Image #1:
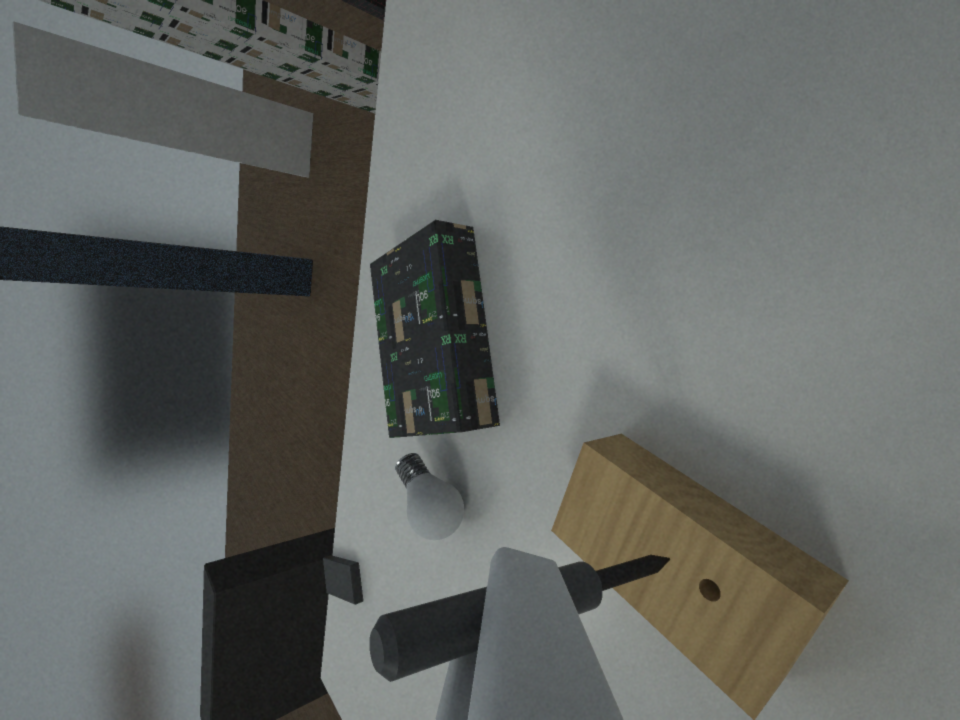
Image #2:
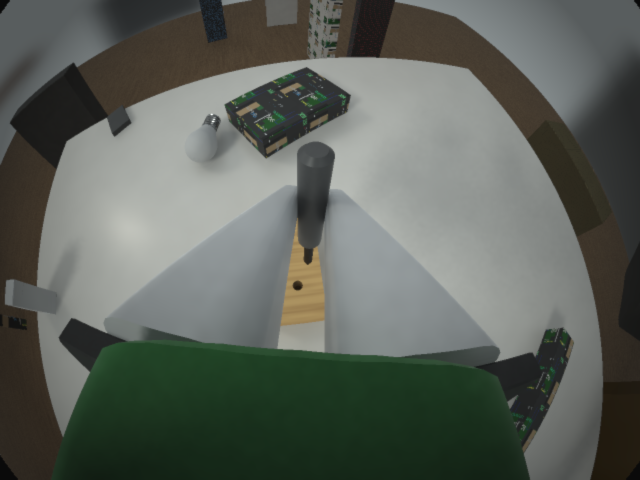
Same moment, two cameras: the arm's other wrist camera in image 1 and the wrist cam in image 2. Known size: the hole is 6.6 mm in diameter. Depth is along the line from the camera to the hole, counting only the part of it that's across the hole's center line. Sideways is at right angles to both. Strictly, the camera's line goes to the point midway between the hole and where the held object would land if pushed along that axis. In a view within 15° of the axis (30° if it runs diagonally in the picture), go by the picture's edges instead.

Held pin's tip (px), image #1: (669, 558)
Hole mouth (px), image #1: (709, 590)
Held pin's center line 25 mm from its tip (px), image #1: (612, 576)
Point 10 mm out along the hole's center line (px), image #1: (694, 602)
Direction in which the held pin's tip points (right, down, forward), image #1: [0.83, 0.04, 0.56]
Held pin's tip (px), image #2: (307, 264)
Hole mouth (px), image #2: (297, 285)
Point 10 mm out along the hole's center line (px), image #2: (297, 283)
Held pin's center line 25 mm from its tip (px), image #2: (308, 246)
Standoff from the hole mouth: 12 mm
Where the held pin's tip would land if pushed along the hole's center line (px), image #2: (307, 268)
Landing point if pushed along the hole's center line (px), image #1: (688, 547)
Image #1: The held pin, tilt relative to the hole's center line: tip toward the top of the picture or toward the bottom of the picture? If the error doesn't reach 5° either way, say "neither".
Down
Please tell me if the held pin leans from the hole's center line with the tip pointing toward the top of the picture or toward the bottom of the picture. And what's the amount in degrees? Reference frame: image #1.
Down, 8°
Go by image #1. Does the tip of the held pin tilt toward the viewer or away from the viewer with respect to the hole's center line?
Toward
